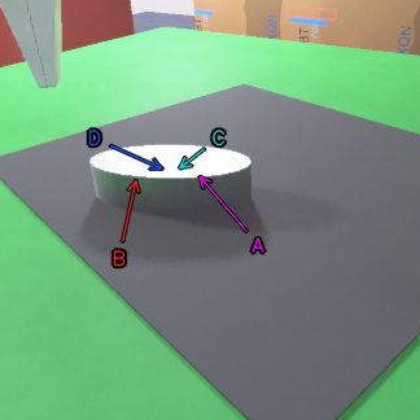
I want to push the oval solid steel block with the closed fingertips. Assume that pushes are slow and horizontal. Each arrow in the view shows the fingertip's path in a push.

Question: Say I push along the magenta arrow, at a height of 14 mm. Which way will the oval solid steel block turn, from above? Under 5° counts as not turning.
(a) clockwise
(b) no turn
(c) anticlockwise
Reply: c
